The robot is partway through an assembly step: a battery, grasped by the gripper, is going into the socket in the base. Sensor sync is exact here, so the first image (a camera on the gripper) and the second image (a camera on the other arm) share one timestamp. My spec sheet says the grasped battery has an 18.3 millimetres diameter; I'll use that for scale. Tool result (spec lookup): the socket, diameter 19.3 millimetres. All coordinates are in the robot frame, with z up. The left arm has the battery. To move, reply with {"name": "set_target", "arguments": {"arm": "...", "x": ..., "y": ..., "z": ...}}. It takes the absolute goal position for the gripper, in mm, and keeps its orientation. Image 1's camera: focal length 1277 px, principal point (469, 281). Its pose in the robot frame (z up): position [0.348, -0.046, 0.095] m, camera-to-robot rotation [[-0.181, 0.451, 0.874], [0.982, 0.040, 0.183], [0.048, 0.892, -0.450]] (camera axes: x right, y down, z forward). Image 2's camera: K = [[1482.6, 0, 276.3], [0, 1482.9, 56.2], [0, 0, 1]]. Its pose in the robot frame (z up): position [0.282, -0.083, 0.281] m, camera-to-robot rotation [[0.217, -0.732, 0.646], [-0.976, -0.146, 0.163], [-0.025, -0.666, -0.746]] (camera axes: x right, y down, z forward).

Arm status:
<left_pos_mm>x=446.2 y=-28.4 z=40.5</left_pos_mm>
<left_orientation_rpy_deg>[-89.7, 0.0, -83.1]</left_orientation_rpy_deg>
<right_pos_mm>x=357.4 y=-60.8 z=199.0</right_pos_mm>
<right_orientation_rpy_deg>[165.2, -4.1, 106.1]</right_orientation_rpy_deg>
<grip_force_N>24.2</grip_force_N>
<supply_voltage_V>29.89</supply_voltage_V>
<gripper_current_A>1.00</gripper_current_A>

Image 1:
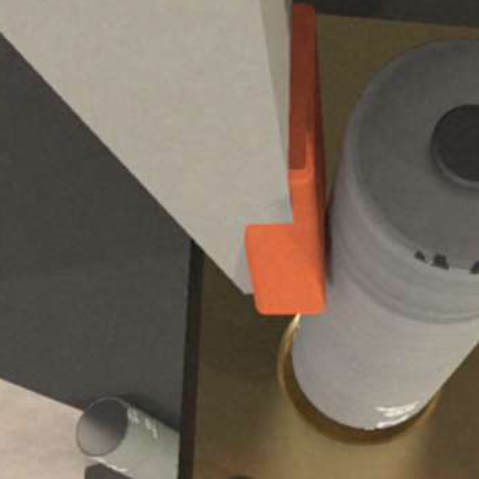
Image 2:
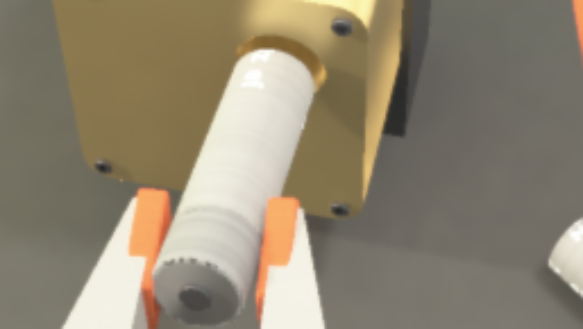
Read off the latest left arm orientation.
[-89.7, 0.0, -83.1]
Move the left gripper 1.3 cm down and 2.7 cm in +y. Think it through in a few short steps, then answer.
Now at x=446.2 y=-28.4 z=40.5
Move by x=0.0 y=27.0 z=-13.0
x: 446.2 + 0.0 = 446.2
y: -28.4 + 27.0 = -1.4
z: 40.5 - 13.0 = 27.5
So: {"name": "set_target", "arguments": {"arm": "left", "x": 446.2, "y": -1.4, "z": 27.5}}
